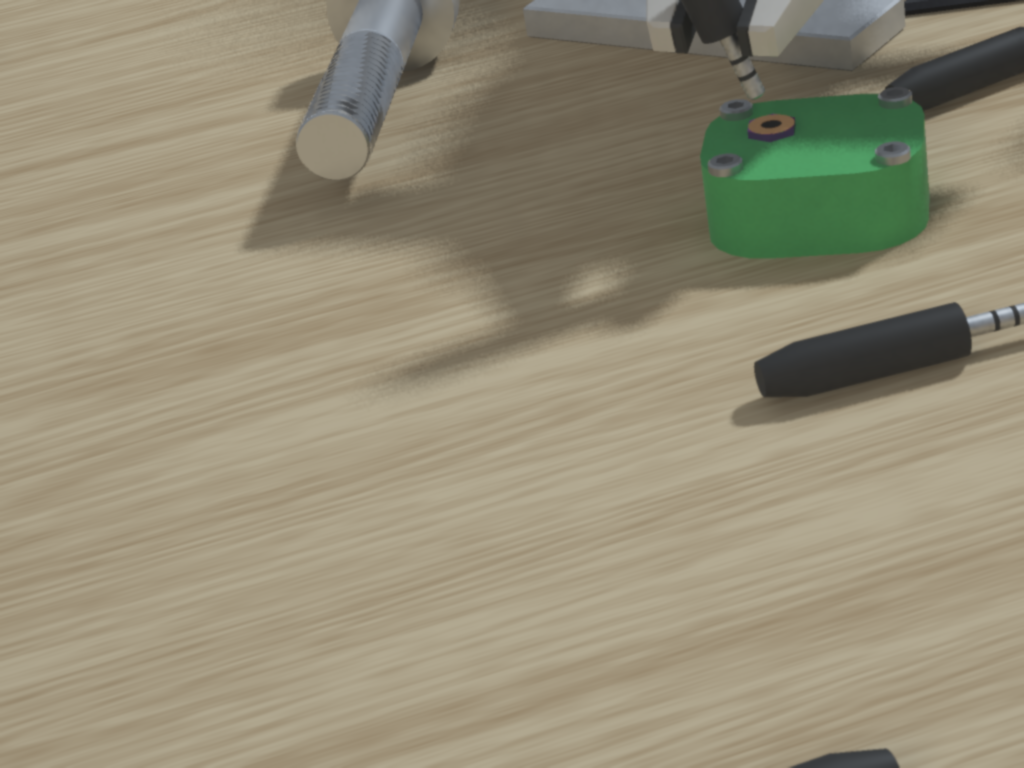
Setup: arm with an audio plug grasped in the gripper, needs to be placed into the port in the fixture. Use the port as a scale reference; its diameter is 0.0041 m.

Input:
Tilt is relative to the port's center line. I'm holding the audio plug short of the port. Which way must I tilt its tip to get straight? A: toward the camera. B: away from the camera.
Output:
B
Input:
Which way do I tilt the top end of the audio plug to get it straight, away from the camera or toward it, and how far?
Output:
Toward the camera, 4 degrees
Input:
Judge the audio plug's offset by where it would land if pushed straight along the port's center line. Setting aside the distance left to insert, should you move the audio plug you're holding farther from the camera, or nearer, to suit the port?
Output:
Farther
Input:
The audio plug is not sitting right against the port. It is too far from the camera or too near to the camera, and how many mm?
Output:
Too near to the camera, by 9.4 mm.
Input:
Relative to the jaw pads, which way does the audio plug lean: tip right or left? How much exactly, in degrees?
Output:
Right, 22°
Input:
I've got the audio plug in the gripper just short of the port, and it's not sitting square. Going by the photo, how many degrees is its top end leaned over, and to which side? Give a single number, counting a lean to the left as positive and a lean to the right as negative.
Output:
19°
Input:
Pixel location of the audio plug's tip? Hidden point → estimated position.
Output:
[757, 96]
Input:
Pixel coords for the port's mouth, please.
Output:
[771, 124]
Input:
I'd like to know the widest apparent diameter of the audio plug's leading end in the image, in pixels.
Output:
13 px
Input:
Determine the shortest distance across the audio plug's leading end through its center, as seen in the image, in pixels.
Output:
4 px
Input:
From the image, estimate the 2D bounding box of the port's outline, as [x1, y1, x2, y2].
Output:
[760, 119, 781, 128]
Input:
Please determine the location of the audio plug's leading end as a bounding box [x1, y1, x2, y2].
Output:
[751, 92, 763, 99]
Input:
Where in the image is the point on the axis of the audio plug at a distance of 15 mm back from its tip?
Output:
[722, 25]
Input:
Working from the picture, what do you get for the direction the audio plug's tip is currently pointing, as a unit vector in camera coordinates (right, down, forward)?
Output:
[0.46, 0.81, 0.37]
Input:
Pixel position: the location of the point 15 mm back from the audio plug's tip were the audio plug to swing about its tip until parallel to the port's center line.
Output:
[749, 19]
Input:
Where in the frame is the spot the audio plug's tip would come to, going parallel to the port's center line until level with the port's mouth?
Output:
[762, 145]
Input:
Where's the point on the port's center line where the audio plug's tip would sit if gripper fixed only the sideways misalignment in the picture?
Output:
[766, 75]
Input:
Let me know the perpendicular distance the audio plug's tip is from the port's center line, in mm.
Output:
9.6 mm
